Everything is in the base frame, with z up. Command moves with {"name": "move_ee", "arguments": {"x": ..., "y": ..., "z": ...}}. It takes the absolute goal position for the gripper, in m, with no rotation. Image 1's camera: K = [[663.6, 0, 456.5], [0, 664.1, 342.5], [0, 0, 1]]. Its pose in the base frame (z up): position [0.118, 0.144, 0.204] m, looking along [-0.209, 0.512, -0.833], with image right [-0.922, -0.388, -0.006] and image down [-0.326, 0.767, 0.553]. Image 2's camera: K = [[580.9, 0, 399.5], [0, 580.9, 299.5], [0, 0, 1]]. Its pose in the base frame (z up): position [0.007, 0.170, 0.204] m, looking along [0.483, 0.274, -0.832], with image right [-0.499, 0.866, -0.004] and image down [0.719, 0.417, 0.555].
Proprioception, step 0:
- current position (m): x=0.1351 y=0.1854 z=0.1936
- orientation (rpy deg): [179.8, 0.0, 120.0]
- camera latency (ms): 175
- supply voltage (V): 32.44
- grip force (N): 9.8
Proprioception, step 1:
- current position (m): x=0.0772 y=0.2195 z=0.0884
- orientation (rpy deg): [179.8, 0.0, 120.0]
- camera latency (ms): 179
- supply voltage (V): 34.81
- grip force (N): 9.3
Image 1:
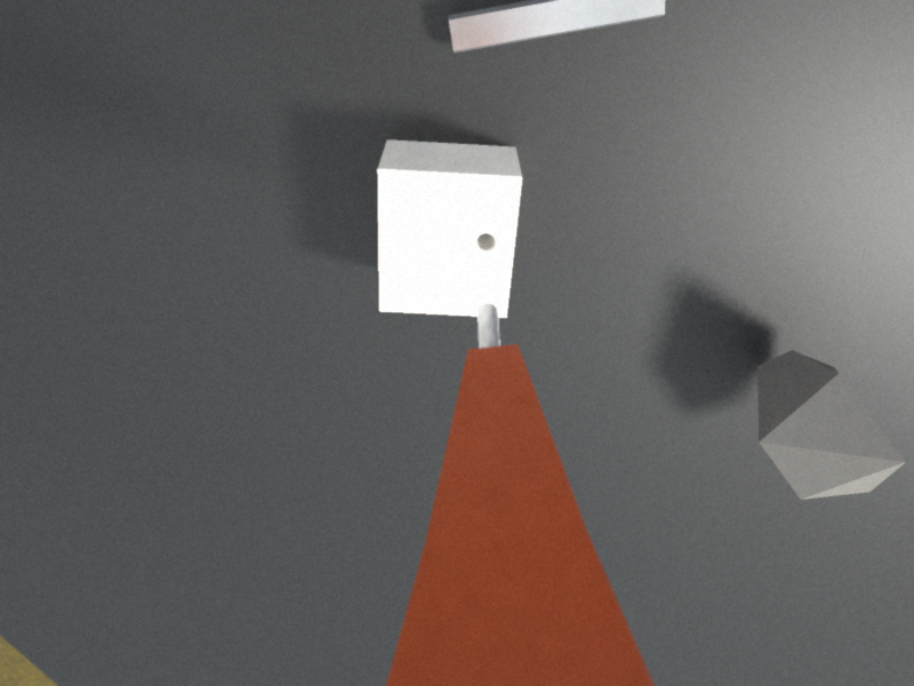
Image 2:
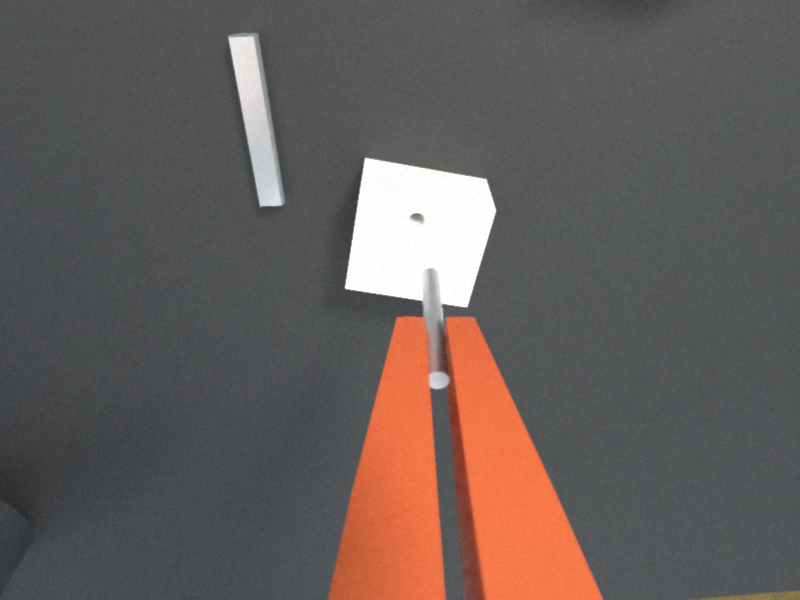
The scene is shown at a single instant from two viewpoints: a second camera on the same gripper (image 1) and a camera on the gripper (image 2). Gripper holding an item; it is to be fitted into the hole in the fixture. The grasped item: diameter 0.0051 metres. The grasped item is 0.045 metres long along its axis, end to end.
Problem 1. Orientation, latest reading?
[179.8, 0.0, 120.0]
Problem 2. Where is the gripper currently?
x=0.0772 y=0.2195 z=0.0884
